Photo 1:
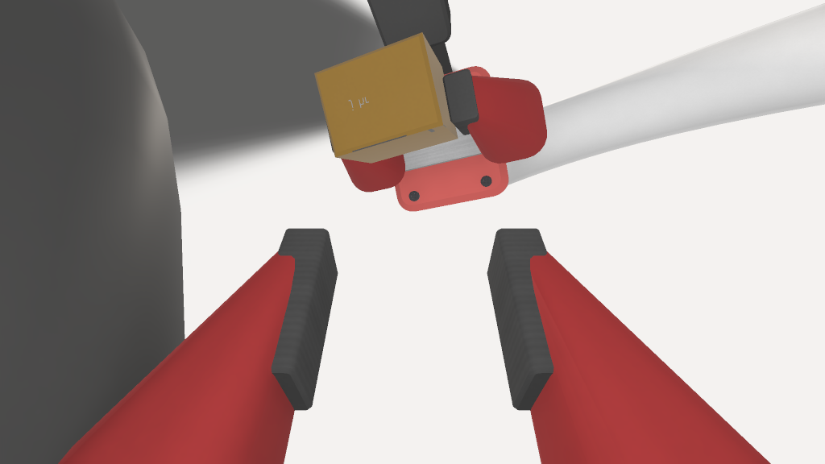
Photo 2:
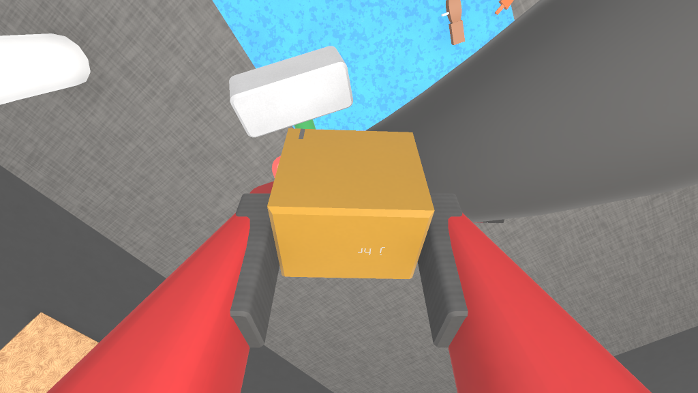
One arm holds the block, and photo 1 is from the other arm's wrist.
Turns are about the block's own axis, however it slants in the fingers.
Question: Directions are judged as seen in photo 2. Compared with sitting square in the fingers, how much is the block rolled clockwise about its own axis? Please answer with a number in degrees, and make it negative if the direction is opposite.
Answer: 2
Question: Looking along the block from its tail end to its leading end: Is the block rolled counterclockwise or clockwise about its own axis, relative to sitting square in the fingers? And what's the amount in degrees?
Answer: 2° clockwise
